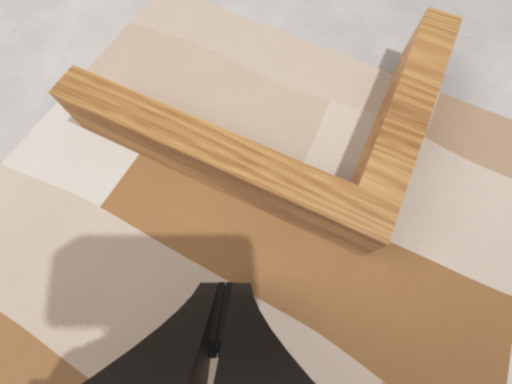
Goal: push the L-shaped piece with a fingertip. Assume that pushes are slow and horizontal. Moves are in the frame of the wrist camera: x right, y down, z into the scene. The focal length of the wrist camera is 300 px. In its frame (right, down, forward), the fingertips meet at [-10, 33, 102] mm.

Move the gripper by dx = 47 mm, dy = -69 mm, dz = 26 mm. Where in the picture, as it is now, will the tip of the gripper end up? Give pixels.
[343, 105]

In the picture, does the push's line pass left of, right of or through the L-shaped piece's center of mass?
Right of it

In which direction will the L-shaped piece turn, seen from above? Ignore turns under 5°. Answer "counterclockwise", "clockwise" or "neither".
counterclockwise

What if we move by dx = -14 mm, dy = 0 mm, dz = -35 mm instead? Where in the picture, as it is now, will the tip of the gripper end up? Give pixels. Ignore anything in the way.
[148, 340]
